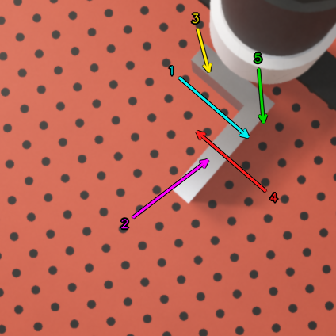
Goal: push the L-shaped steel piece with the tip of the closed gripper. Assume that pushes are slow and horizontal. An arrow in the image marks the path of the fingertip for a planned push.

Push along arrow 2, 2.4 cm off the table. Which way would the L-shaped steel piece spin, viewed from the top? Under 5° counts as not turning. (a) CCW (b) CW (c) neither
a
